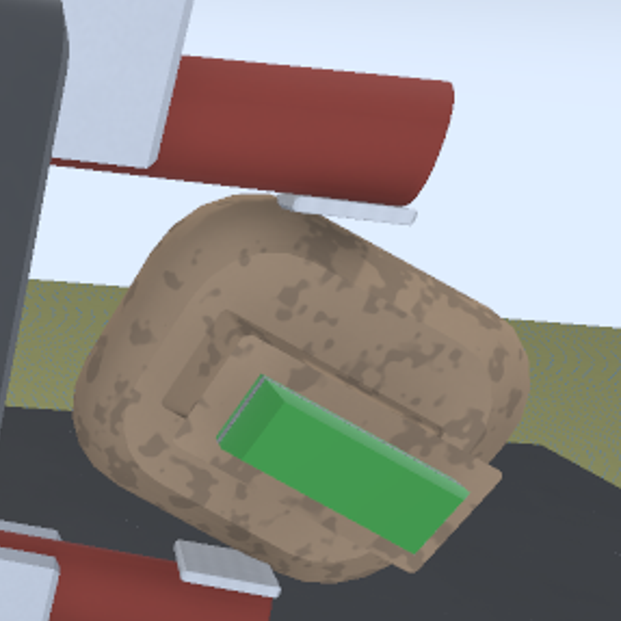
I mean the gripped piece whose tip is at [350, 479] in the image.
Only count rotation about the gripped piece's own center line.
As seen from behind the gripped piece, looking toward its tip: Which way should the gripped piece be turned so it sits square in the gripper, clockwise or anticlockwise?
clockwise
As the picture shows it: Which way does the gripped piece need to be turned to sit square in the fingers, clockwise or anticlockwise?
anticlockwise
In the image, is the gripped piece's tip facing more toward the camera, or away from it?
toward
